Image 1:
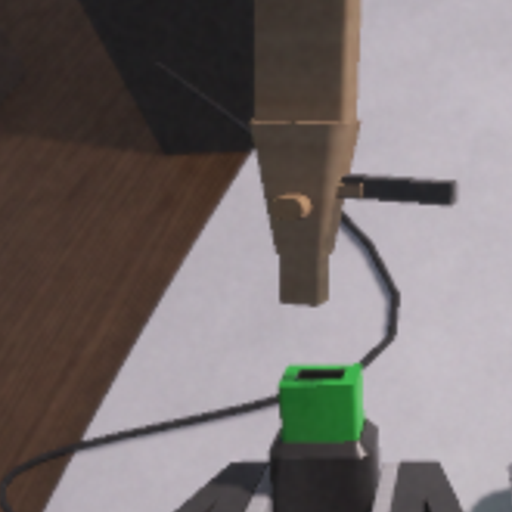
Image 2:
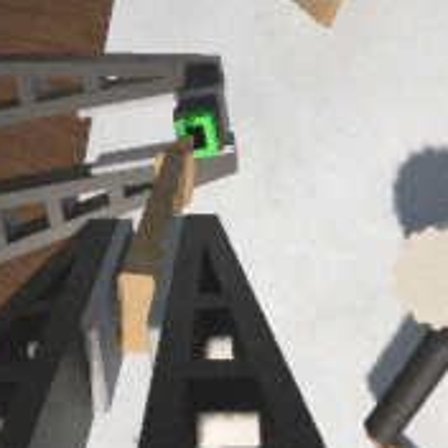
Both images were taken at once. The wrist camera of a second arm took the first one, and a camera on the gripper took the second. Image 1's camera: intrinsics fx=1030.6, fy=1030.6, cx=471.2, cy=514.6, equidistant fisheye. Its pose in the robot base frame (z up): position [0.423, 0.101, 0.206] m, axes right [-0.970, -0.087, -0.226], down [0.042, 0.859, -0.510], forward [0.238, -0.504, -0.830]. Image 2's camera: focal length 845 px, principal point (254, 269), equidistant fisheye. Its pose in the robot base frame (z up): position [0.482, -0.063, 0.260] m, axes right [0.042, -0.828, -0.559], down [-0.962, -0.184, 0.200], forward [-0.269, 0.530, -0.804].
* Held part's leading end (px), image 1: (304, 301)
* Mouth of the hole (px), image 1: (320, 374)
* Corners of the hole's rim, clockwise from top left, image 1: (300, 369), (345, 368), (341, 379), (295, 380)
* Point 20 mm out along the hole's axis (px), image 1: (311, 180)
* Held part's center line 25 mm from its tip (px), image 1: (306, 47)
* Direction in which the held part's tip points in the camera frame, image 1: [-0.05, 0.89, 0.45]
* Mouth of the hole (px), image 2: (196, 137)
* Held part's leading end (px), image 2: (184, 145)
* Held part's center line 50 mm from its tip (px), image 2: (149, 264)
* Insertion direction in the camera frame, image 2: [0.02, -0.40, 0.91]
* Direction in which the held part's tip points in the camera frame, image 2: [0.02, -0.45, 0.89]
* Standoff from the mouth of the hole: 8.1 mm
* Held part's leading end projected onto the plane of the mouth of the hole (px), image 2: (189, 134)
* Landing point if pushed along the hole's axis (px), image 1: (309, 378)
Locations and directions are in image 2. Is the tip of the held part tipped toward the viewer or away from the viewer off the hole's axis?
Toward
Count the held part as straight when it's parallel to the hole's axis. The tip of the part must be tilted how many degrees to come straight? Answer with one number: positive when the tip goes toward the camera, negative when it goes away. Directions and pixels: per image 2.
-2°
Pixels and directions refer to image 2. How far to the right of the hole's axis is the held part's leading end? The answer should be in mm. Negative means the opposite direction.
-1.6
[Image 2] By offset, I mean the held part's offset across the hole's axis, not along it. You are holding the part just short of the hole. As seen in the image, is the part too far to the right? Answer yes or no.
No
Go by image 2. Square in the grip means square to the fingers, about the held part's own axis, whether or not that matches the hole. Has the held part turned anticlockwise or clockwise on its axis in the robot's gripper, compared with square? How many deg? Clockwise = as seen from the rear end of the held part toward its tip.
Hard to tell from this view: probably between 26 degrees clockwise and 2 degrees anticlockwise. A closer look or another angle would help.
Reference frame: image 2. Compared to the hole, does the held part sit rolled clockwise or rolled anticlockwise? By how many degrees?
Hard to tell from this view: probably between 35 degrees clockwise and 7 degrees clockwise. I'd look again from closer, or from another side.
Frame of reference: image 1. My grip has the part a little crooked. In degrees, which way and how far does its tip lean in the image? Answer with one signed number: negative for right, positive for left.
3°
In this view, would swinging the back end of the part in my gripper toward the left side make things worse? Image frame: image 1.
No
